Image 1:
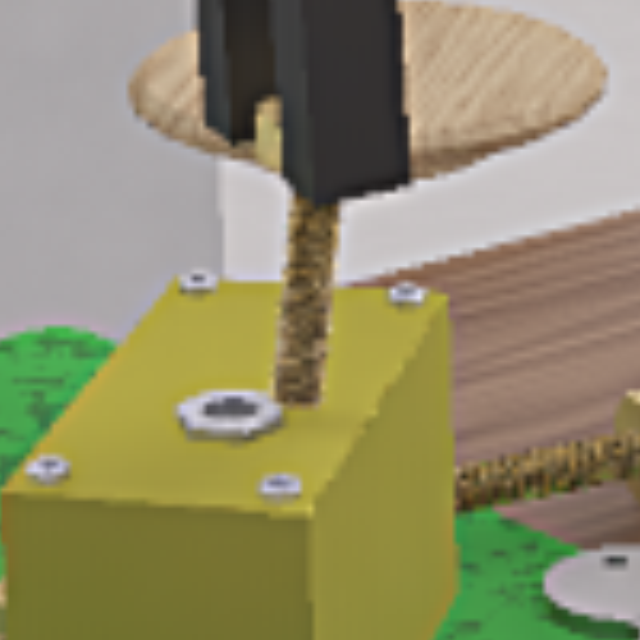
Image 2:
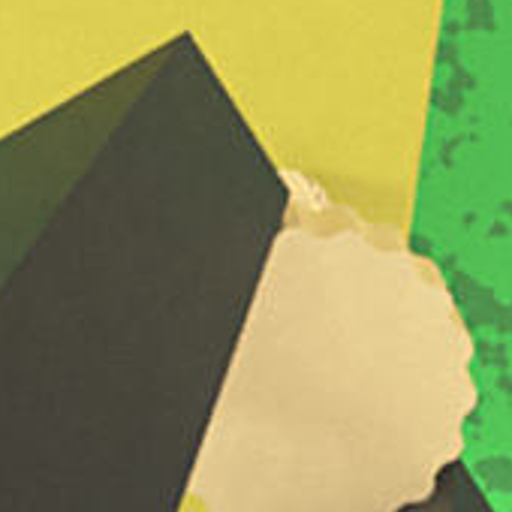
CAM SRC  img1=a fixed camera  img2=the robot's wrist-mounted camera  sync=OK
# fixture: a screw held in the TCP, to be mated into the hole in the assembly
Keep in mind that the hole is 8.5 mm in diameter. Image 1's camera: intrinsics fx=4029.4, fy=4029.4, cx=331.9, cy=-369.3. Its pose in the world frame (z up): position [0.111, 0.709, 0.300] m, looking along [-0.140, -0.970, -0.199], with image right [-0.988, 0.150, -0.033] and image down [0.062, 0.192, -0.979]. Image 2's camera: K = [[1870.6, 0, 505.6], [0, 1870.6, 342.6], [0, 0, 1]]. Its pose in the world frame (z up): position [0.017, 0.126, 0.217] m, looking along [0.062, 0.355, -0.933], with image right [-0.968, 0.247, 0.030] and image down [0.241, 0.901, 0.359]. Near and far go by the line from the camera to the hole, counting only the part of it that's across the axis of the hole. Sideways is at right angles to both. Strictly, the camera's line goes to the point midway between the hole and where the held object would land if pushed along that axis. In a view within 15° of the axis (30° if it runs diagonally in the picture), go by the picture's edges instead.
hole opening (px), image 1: [230, 408]
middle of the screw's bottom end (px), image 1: [296, 401]
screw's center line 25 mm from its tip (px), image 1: [312, 234]
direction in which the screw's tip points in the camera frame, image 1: [-0.10, 0.98, 0.15]
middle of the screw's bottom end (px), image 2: [280, 216]
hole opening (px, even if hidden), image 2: [162, 233]
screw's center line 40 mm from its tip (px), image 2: [307, 375]
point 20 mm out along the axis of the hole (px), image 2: [121, 321]
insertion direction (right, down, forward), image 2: [-0.03, -0.36, 0.93]
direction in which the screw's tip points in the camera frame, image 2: [-0.15, -0.30, 0.94]
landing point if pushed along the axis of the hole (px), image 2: [281, 214]
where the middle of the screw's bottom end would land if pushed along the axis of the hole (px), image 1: [296, 405]

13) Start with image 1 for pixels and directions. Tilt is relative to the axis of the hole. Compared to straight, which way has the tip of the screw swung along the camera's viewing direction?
Toward the camera

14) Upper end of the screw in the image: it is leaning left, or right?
right

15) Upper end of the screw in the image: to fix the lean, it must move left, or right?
left

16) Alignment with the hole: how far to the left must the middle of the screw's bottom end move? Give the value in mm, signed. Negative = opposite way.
10

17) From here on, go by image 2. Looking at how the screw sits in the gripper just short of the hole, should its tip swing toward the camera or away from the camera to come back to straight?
Its tip should swing 6° toward the camera.

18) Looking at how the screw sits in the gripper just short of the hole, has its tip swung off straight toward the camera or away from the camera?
Its tip has swung 6° away from the camera.
